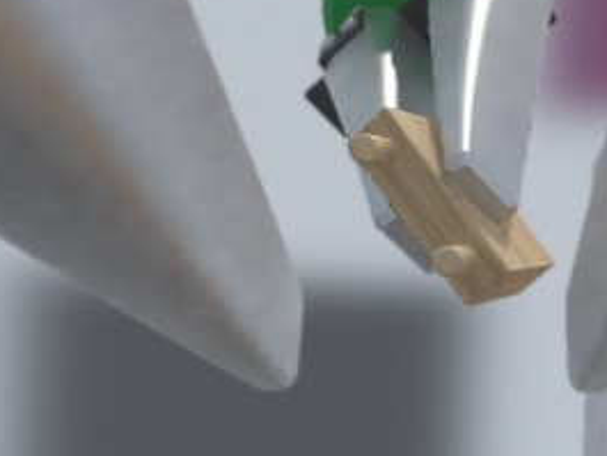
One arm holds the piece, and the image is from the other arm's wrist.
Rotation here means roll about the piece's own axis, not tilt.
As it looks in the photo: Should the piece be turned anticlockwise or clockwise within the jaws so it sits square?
Clockwise

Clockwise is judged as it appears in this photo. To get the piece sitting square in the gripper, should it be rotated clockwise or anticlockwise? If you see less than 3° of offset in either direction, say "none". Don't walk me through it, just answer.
Clockwise

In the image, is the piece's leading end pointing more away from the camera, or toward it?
Toward

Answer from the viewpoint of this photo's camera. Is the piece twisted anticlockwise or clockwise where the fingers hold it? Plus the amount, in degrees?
Anticlockwise, 4°

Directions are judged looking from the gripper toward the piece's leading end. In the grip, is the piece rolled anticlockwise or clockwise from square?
Clockwise
